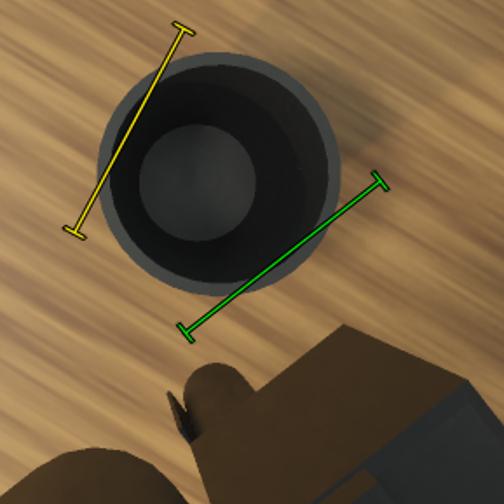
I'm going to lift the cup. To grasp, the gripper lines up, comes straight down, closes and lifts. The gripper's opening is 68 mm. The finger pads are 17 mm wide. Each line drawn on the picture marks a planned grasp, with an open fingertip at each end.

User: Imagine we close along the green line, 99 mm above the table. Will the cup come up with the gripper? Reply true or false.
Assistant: false
